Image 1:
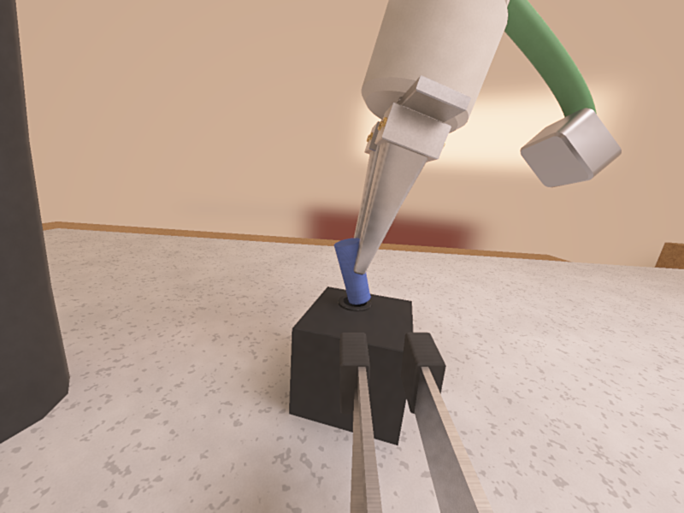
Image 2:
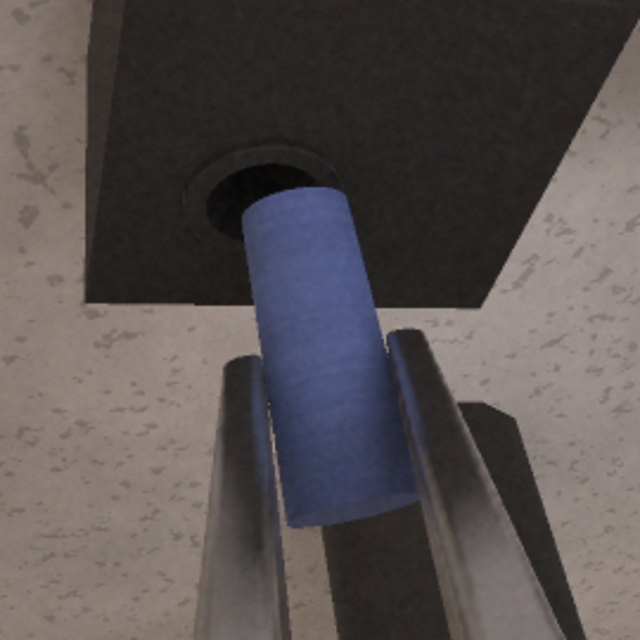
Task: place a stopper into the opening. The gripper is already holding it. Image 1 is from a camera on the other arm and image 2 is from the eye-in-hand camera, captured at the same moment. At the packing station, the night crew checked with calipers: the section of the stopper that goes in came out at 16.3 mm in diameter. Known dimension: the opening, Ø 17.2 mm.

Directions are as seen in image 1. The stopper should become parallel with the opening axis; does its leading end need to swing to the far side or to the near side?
near side
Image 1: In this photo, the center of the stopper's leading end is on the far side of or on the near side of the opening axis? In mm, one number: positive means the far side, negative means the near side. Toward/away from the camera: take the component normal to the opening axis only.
-3.6
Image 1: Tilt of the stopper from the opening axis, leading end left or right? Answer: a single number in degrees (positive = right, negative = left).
17.0
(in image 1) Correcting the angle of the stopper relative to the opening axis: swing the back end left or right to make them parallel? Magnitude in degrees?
right, 17.0°
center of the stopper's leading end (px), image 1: (359, 298)
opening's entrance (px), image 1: (354, 301)
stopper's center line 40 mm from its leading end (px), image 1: (347, 243)
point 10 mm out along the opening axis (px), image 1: (356, 288)
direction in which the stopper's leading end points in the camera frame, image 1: [0.22, 0.93, 0.30]
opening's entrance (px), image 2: (264, 204)
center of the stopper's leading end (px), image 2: (294, 211)
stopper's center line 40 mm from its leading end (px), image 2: (354, 503)
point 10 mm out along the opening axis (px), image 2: (273, 258)
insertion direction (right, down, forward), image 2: [-0.16, -0.69, 0.71]
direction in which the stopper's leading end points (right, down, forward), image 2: [-0.20, -0.86, 0.46]
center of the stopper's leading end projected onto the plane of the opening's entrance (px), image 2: (290, 189)
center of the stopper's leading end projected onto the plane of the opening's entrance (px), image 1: (359, 304)
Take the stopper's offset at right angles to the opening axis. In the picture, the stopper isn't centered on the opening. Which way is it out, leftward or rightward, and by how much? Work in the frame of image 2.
Rightward, 4.1 mm
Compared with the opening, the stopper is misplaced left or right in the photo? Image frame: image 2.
Right
